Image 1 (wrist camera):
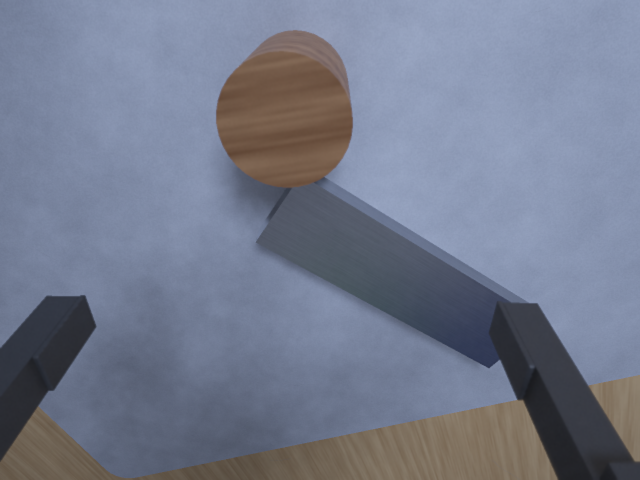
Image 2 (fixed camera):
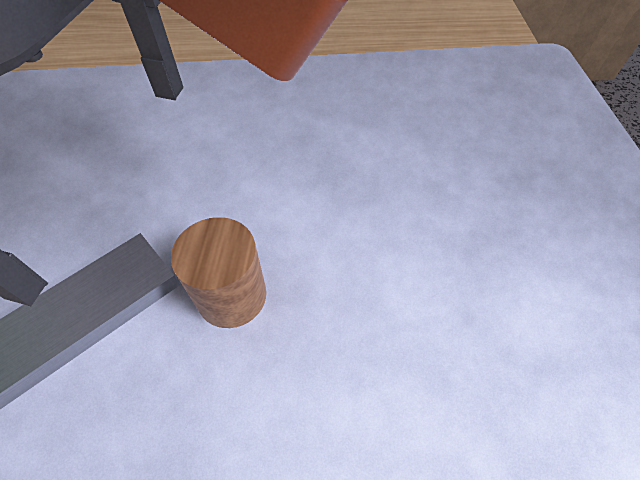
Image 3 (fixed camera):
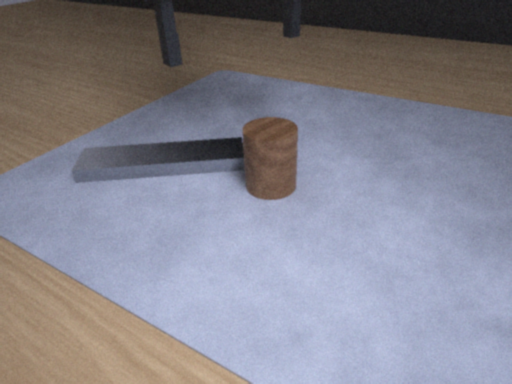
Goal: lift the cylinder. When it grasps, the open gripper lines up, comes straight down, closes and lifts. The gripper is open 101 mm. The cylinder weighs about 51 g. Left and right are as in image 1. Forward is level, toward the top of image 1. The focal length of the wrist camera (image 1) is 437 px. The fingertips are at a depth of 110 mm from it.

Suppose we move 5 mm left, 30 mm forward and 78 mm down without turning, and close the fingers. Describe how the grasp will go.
It's held firmly, and lifts cleanly.
